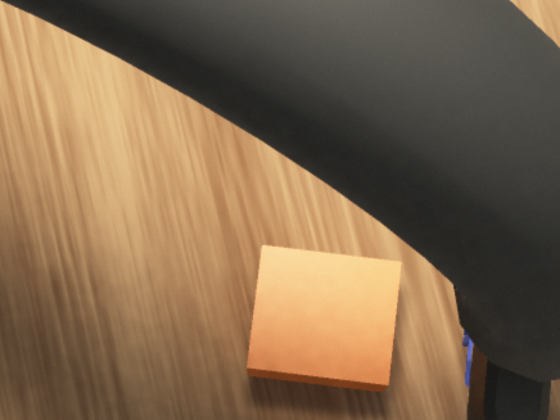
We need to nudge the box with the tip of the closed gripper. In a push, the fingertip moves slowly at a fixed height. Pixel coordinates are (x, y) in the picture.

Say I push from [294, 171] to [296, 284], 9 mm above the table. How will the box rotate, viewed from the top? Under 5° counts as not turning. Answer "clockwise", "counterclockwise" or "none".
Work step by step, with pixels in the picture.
In the picture, it goes mostly down.
The center of mass is at [323, 319].
The push's line passes left of the center of mass.
Pushing down, left of the center of mass, turns it counterclockwise.
Answer: counterclockwise
